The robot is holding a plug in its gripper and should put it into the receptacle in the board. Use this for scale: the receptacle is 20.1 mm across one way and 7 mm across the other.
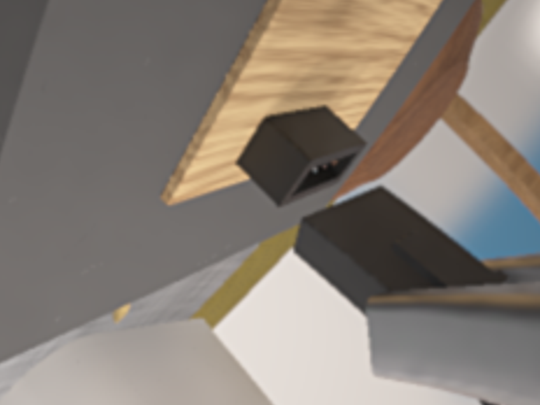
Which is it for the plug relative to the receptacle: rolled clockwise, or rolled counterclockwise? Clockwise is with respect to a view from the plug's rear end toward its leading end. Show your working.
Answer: Across its leading end, its midline runs from (333,233) to (344,198)
Matched to the receptacle, that would run from (330,234) to (347,197)
So it's rolled about 12° counterclockwise
Answer: Counterclockwise
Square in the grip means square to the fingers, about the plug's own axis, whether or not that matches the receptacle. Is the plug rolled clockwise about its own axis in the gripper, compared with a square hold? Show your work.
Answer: Across its leading end, its midline runs from (333,233) to (344,198)
Square in the fingers, that would run from (330,234) to (347,197)
So it's rolled about 12° counterclockwise
Answer: No
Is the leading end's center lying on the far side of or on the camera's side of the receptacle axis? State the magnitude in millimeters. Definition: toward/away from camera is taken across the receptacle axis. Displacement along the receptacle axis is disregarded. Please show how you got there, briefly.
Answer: Leading end at (338,216), receptacle at (326,173)
Gap along the axis ≈ 10.1 mm
Pushed straight in, it lands at (294,171)
Its miss has a component of 24.8 px towards the camera
Scale that way ≈ 1.47 px/mm
Offset = 24.8 / 1.47 = 16.9 mm
Answer: Camera's side, 16.9 mm
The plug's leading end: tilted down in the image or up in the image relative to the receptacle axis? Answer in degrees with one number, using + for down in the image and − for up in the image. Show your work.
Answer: Leading end at (338,216)
10 mm back along its center line: (386,254)
If it were straight, that would be at (383,264)
The difference has a component of 9.0 px up in the image
At about 6.62 px/mm, that's 9.0 / 6.62 = 1.4 mm
Its rear end leans asin(1.4 / 10) = 8° that way, so its leading end points down in the image
Answer: 8
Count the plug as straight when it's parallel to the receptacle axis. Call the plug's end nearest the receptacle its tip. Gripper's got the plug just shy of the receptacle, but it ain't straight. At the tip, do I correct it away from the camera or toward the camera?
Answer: Toward
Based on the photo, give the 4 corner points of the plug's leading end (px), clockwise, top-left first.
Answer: (300,216), (381,182), (370,216), (290,253)
